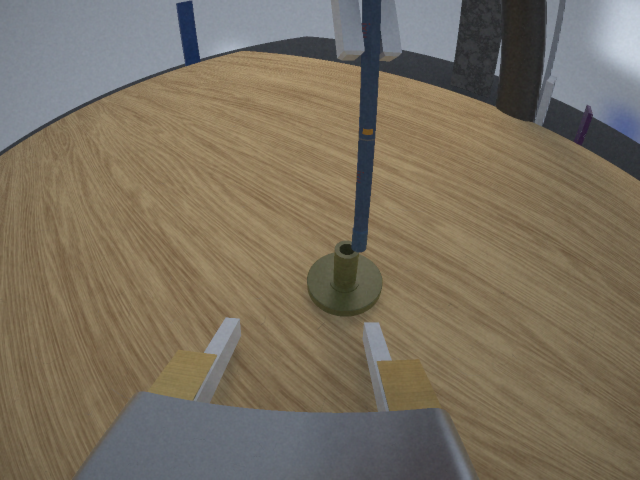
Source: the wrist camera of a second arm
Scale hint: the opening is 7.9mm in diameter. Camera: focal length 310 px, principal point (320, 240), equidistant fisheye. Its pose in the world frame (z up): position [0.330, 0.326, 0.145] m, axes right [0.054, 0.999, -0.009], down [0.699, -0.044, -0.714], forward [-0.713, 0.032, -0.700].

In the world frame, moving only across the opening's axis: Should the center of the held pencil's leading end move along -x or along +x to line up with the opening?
-x
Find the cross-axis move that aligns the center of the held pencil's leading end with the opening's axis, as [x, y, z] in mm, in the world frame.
[-3.8, -5.1, 0.0]
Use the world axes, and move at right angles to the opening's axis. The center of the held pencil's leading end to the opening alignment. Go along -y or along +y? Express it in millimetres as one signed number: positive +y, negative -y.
-5.1
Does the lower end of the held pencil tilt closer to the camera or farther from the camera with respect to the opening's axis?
closer
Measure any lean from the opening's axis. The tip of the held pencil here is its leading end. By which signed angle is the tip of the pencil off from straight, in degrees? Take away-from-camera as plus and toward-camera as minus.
-6.2°
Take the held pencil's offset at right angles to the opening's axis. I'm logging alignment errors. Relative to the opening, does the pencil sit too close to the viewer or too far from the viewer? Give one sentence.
It sits too close to the viewer.
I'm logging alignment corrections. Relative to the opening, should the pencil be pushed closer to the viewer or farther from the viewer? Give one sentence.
It should be pushed farther from the viewer.
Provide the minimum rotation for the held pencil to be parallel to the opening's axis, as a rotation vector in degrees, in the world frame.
[0, 6, 0]
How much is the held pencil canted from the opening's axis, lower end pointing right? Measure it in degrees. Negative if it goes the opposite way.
1.1
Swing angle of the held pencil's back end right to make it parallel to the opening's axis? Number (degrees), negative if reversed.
1.1
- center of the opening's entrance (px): (347, 249)
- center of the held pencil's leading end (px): (358, 249)
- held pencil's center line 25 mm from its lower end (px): (362, 205)
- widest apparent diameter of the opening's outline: 16 px
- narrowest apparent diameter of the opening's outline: 11 px
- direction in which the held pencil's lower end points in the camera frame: [0.01, 0.79, 0.62]
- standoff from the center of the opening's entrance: 3.7 mm
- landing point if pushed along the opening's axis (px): (358, 254)
